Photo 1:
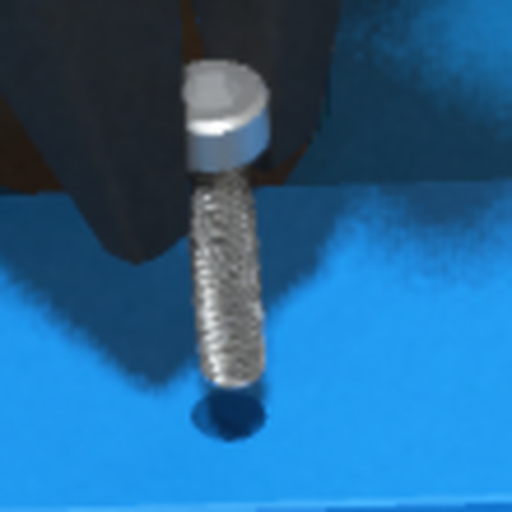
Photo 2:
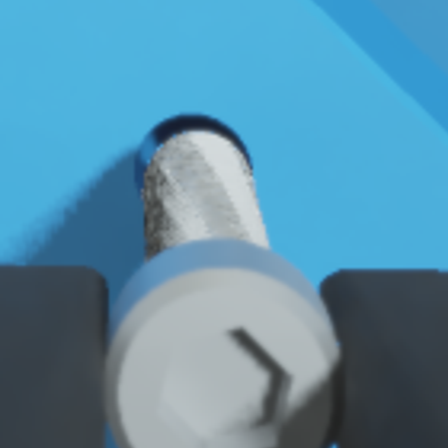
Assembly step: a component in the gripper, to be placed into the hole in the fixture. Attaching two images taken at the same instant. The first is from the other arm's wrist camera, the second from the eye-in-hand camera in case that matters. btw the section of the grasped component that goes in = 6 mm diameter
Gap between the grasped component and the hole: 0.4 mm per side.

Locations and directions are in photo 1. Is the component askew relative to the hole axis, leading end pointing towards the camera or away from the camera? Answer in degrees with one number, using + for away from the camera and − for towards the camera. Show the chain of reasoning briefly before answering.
If it were straight, the component would be seen about 50° from end-on
It's seen about 45° from end-on
Its back end leans 50 - 45 = 5° towards the camera, so its leading end points away from the camera
Final answer: 5

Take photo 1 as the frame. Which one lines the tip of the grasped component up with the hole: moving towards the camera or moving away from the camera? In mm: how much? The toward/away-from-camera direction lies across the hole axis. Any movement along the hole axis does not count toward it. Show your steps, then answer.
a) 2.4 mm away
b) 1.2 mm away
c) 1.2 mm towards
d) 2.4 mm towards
Photo 1: leading end at (233, 366), hole at (228, 415)
Photo 2: leading end at (197, 184), hole at (193, 173)
Let g be the gap along the axis, d the offset away from photo 1's camera, and s the offset to the right in photo 1
s ≈ 0.4 mm
In photo 1 it looks 4.3 mm out along the axis: 0.75 g + 0.66 d = 4.3
In photo 2 it looks 0.5 mm out along the axis: 0.25 g + 0.82 d - 0.52 s = 0.5
Solving: g = 6.8 mm, d = -1.2 mm
Final answer: b

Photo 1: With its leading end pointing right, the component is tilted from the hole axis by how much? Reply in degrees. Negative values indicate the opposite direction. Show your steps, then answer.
Leading end at (233, 366)
30 mm back along its center line: (212, 105)
If it were straight, that would be at (234, 88)
The difference has a component of 22.2 px left
At about 11.99 px/mm, that's 22.2 / 11.99 = 1.9 mm
Its back end leans asin(1.9 / 30) = 4° that way, so its leading end points right
Final answer: 4

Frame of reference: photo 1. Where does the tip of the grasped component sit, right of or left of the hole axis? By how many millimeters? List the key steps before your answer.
Leading end at (233, 366), hole at (228, 415)
Gap along the axis ≈ 6.9 mm
Pushed straight in, it lands at (232, 425)
Its miss has a component of 3.9 px right
Scale that way ≈ 11.07 px/mm
Offset = 3.9 / 11.07 = 0.4 mm
Final answer: 0.4 mm right
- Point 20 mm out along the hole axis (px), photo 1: (229, 239)
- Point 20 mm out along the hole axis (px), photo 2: (163, 279)
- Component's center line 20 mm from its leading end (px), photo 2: (212, 300)
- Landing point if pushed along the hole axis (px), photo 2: (205, 153)

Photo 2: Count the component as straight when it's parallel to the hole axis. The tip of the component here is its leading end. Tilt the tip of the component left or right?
Right

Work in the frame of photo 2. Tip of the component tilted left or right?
Left

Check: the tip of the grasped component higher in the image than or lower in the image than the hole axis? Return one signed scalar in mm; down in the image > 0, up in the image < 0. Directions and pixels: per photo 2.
-1.1

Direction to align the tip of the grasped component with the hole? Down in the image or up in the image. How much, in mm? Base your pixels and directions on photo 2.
1.1 mm down
